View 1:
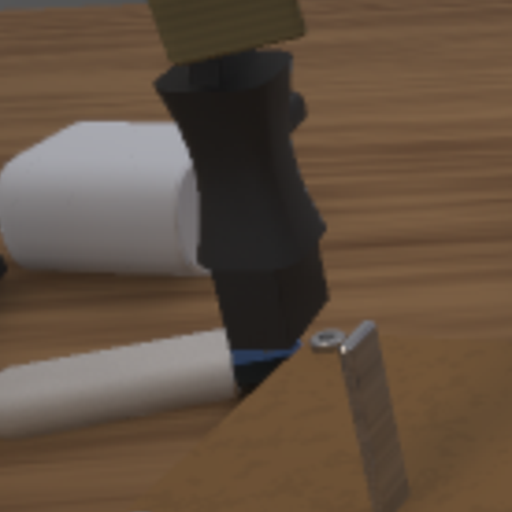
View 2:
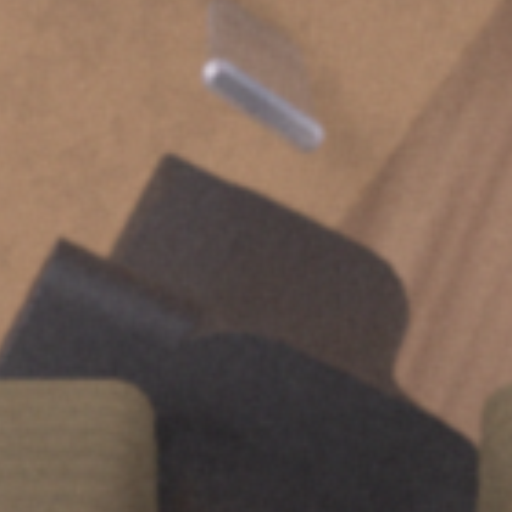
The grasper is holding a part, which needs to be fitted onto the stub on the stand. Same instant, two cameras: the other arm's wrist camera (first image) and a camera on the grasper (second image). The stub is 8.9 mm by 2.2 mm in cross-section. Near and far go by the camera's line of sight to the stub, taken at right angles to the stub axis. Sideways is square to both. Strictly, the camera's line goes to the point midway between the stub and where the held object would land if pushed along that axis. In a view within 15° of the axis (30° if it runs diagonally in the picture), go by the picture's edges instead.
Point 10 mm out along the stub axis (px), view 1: (342, 267)
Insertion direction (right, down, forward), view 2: [-0.06, -0.17, 0.98]
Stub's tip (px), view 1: (356, 332)
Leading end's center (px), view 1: (281, 324)
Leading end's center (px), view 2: (240, 260)
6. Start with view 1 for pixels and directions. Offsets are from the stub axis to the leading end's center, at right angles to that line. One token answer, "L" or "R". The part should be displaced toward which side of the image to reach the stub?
R
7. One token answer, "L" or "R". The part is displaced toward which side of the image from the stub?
L
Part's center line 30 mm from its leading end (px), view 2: (272, 464)
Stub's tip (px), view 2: (263, 108)
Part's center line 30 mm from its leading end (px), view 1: (235, 116)
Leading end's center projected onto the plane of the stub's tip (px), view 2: (240, 246)
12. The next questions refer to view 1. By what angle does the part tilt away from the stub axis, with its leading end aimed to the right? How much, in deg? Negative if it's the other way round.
-0.6
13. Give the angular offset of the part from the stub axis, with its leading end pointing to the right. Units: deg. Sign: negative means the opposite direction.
-0.6
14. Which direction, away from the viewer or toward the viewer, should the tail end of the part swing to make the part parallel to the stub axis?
Away
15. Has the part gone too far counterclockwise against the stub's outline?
Yes
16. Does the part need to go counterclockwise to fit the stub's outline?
No
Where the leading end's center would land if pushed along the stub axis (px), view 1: (285, 343)
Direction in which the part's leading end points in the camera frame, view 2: [-0.09, -0.16, 0.98]
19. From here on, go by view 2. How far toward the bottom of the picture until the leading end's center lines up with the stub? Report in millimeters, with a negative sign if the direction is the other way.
-9.1
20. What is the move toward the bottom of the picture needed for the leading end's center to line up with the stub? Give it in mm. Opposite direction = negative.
-9.1
